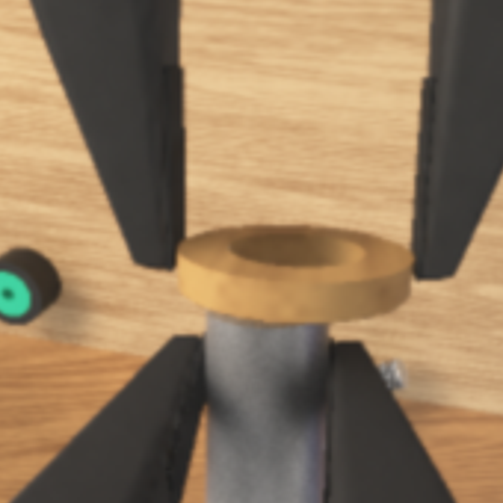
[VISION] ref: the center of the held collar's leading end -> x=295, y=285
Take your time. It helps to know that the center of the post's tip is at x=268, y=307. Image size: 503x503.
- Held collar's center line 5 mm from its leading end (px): x=297, y=256
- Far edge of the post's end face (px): x=269, y=289
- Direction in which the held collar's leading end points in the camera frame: [-0.06, 0.96, 0.26]

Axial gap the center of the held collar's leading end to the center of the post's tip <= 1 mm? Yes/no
No
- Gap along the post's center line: 6.0 mm
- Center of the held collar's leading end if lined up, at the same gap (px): x=268, y=274
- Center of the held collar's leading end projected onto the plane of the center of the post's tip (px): x=294, y=319
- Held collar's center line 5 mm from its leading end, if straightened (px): x=296, y=256

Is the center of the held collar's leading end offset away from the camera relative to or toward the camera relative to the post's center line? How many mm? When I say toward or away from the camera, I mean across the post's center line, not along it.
6.6 mm toward

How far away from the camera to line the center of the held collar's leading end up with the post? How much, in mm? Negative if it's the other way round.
+6.6

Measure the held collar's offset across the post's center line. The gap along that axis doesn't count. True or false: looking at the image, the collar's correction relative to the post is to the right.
False

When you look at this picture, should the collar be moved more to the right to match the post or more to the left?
left
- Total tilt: 1.0 deg
